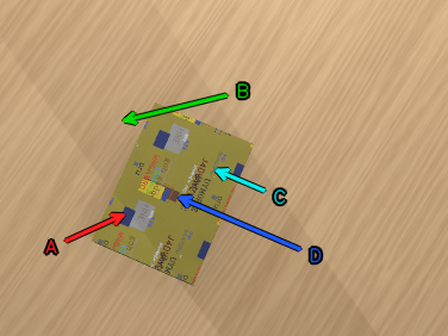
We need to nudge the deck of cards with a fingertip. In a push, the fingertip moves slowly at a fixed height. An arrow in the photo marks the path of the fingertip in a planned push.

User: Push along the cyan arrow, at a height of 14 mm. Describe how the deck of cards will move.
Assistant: It slides, and turns counterclockwise by about 20° (seen from above).
